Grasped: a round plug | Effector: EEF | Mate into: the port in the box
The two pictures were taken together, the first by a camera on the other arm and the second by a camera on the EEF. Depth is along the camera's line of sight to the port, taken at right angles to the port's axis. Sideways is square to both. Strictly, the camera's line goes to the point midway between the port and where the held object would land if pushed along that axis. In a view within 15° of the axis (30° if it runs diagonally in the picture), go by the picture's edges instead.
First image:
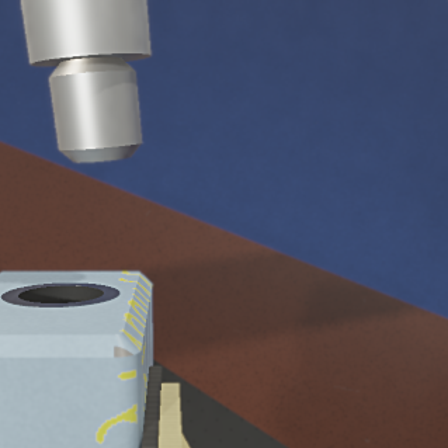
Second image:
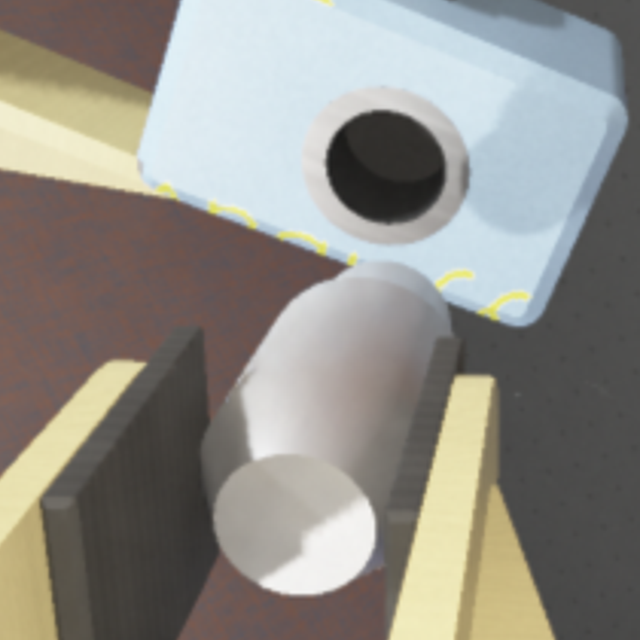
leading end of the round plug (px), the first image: (102, 159)
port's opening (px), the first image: (61, 294)
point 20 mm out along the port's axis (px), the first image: (53, 162)
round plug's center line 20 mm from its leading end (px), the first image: (85, 14)
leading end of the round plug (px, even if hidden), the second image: (388, 315)
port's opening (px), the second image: (386, 168)
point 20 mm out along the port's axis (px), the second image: (359, 237)
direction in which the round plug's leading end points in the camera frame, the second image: [0.01, -0.39, 0.92]
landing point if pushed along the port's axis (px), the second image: (411, 237)
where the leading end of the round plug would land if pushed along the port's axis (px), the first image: (106, 287)
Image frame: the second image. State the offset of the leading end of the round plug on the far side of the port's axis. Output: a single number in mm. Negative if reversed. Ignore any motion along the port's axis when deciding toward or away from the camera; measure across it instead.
7.0
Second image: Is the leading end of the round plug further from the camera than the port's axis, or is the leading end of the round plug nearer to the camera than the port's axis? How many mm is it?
further, 7.0 mm
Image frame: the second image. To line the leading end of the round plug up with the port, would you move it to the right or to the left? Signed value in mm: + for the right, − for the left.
-5.2
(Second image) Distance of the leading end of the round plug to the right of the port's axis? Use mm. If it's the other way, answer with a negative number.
5.2
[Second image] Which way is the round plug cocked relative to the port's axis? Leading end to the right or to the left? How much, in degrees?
right, 3.1 degrees
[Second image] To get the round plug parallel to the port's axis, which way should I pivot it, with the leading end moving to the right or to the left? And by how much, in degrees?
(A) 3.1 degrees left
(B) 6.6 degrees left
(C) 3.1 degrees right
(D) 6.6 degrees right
A
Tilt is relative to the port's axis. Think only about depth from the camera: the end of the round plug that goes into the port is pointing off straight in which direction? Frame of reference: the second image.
Away from the camera
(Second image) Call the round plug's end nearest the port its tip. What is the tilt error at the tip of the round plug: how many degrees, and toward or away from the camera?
4.4° away from the camera
